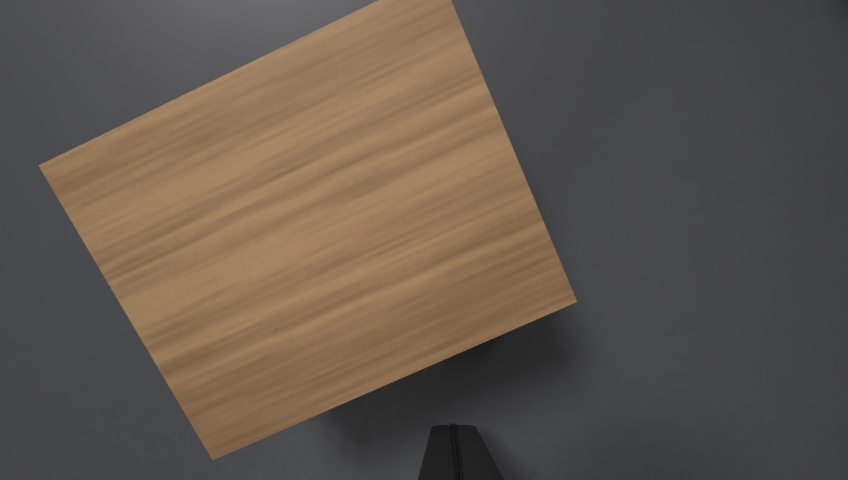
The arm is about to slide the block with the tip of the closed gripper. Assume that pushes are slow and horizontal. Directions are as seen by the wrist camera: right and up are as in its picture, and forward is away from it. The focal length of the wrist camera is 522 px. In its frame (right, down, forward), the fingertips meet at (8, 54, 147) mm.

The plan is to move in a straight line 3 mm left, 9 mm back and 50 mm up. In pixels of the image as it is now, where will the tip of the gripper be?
(445, 254)

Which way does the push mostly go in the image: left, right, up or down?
up

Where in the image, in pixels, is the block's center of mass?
(339, 214)

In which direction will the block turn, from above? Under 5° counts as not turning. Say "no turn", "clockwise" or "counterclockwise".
counterclockwise
